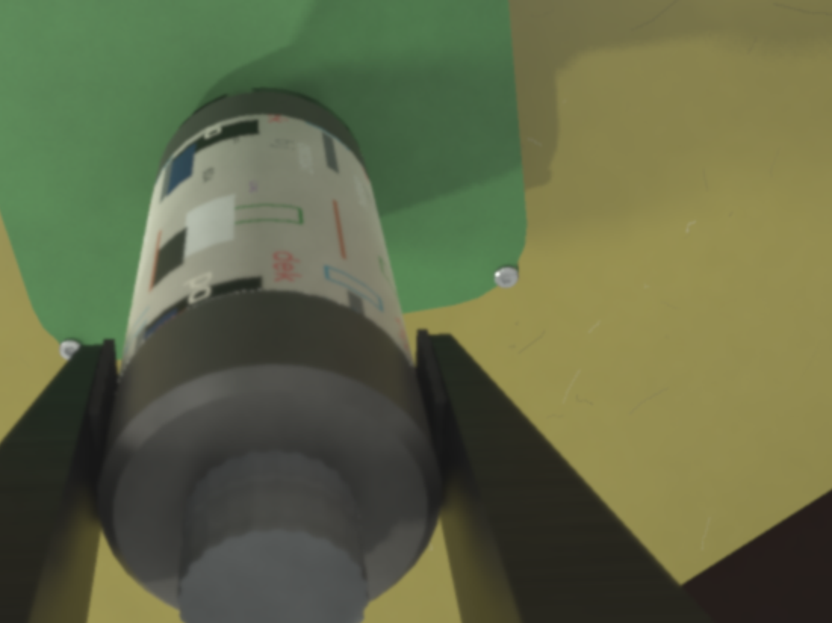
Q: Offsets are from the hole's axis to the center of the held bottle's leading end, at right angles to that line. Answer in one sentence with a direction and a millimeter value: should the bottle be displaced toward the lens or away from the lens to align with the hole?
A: It should be displaced 4.7 mm away from the lens.
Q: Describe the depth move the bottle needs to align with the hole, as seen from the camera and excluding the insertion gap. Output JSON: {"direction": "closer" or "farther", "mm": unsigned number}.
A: {"direction": "farther", "mm": 4.7}
